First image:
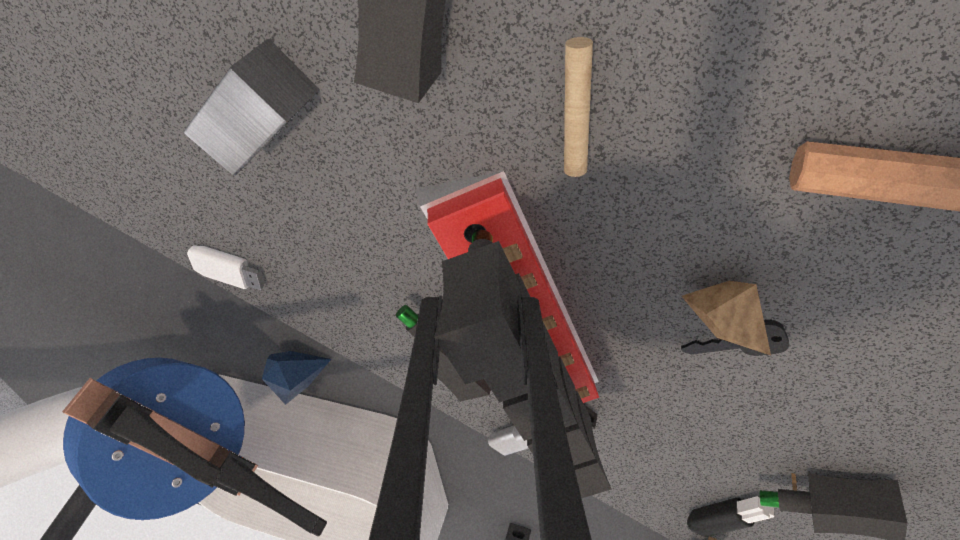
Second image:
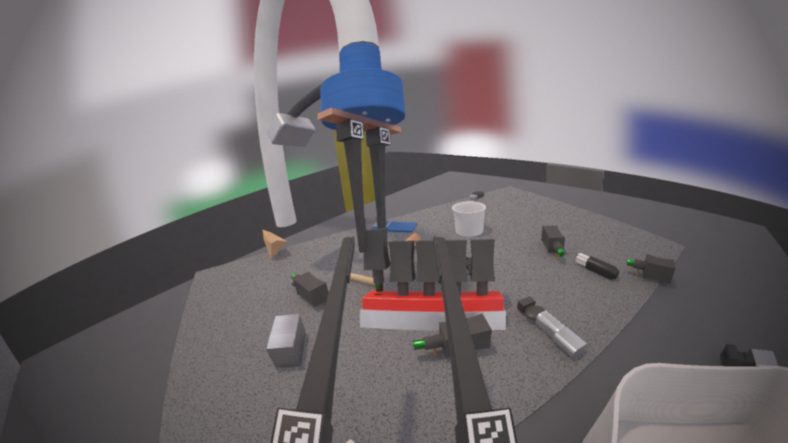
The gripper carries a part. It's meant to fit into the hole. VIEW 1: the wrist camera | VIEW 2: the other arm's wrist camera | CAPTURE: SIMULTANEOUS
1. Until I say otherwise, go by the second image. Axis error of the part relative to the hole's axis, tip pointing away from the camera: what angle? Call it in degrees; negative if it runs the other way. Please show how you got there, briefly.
If it were straight, the part would be seen about 78° from end-on
It's seen about 75° from end-on
Its rear end leans 78 - 75 = 3° nearer to the camera, so its tip points further from the camera
=> +3

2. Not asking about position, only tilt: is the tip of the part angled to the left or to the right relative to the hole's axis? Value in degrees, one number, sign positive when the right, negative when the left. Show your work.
Tip at (379, 291)
50 mm back along its center line: (375, 239)
If it were straight, that would be at (378, 239)
The difference has a component of 3.1 px to the left
At about 1.06 px/mm, that's 3.1 / 1.06 = 2.9 mm
Its rear end leans asin(2.9 / 50) = 3° that way, so its tip points to the right
=> +3

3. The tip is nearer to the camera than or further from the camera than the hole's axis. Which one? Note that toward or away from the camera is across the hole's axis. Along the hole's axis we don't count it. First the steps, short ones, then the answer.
The second image: tip at (379, 291), hole at (378, 294)
The first image: tip at (482, 238), hole at (475, 233)
Let g be the gap along the axis, d the offset away from the second image's camera, and s the offset to the right in the second image
s ≈ 1.6 mm
In the second image it looks 3.4 mm out along the axis: 0.98 g + 0.22 d = 3.4
In the first image it looks 2.3 mm across the axis (right is positive): 0.84 d + 0.54 s = 2.3
Solving: g = 3.1 mm, d = 1.7 mm
=> Further

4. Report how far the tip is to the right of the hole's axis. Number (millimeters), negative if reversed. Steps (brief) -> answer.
Tip at (379, 291), hole at (378, 294)
Gap along the axis ≈ 3.1 mm
Pushed straight in, it lands at (379, 294)
Its miss has a component of 1.7 px to the right
Scale that way ≈ 1.04 px/mm
Offset = 1.7 / 1.04 = 1.6 mm
=> +1.6
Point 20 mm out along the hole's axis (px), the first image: (479, 265)
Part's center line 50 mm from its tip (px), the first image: (482, 328)
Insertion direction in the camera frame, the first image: [-0.08, -0.60, 0.80]
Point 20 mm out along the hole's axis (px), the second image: (377, 274)
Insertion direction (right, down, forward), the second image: [0.03, 1.00, -0.02]
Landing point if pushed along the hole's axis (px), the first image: (481, 233)

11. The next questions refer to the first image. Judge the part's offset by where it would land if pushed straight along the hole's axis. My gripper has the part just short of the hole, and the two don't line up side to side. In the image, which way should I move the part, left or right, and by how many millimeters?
Left, 2.3 mm

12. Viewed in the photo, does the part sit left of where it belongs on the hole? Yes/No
No
